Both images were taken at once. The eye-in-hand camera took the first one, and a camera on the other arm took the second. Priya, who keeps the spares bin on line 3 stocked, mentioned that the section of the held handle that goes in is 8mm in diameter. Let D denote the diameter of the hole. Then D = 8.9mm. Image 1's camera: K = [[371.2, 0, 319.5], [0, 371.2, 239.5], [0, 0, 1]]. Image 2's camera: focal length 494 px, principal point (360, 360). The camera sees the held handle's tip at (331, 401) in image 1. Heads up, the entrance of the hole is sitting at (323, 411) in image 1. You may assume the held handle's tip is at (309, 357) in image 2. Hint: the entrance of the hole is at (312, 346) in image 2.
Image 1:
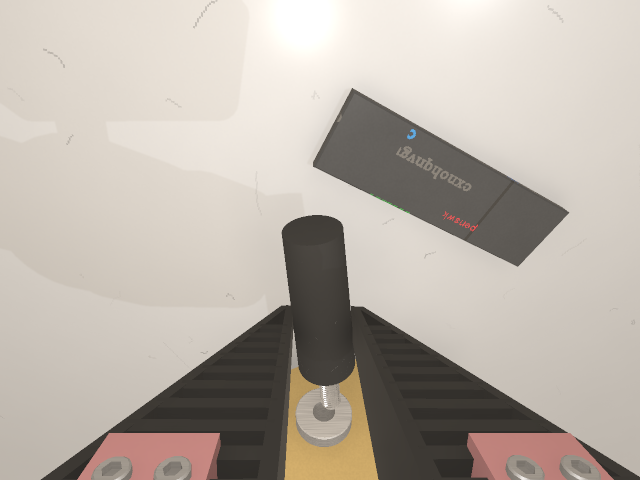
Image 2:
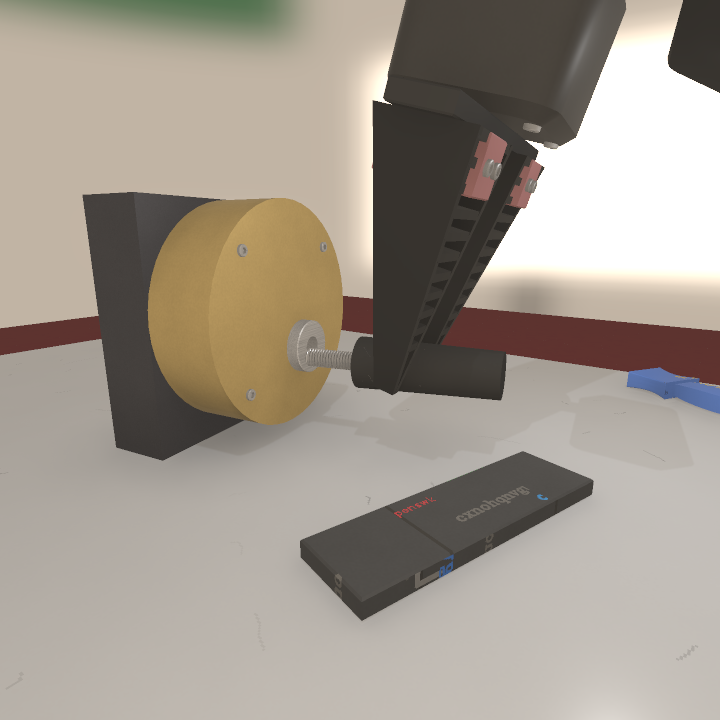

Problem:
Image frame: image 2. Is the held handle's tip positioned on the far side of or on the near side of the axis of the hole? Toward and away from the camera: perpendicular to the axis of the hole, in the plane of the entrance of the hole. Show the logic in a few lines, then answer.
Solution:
Image 2: tip at (309, 357), hole at (312, 346)
Image 1: tip at (331, 401), hole at (323, 411)
Let g be the gap along the axis, d the offset away from image 2's camera, and s the offset downward in image 2
s ≈ 4.7 mm
In image 2 it looks -0.6 mm out along the axis: 0.85 g + 0.53 d - 0.01 s = -0.6
In image 1 it looks 2.8 mm across the axis (right is positive): -0.98 d + 0.22 s = 2.8
Solving: g = 0.5 mm, d = -1.8 mm
Answer: Near side
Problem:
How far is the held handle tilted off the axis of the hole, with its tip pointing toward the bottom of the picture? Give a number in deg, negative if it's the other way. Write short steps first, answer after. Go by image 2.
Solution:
Tip at (309, 357)
50 mm back along its center line: (422, 368)
If it were straight, that would be at (418, 371)
The difference has a component of 3.3 px toward the top of the picture
At about 2.55 px/mm, that's 3.3 / 2.55 = 1.3 mm
Its back end leans asin(1.3 / 50) = 1° that way, so its tip points toward the bottom of the picture
Answer: 1
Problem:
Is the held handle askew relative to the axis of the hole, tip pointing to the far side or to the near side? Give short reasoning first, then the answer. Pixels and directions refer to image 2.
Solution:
If it were straight, the held handle would be seen about 58° from end-on
It's seen about 63° from end-on
Its back end leans 63 - 58 = 5° to the far side, so its tip points to the near side
Answer: Near side
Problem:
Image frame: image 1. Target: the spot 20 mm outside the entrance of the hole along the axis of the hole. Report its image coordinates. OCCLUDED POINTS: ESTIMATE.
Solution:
(324, 377)
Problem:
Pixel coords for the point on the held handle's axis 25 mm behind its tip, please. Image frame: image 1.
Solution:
(326, 359)
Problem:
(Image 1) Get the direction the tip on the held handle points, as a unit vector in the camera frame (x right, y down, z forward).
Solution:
[0.08, 0.85, 0.51]
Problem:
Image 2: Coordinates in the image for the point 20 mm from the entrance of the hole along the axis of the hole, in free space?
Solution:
(352, 351)
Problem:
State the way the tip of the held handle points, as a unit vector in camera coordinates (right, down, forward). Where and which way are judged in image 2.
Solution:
[-0.93, -0.09, 0.36]
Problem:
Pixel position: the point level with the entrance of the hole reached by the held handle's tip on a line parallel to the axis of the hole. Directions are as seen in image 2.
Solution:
(308, 356)
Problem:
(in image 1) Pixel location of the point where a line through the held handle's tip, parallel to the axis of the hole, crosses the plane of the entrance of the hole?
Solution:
(330, 402)
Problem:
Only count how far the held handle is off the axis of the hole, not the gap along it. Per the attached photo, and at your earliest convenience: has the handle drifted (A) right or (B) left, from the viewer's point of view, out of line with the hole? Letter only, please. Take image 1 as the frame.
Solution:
A
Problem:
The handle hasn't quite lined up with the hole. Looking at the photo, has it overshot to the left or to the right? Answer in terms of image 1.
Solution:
It has overshot to the right.
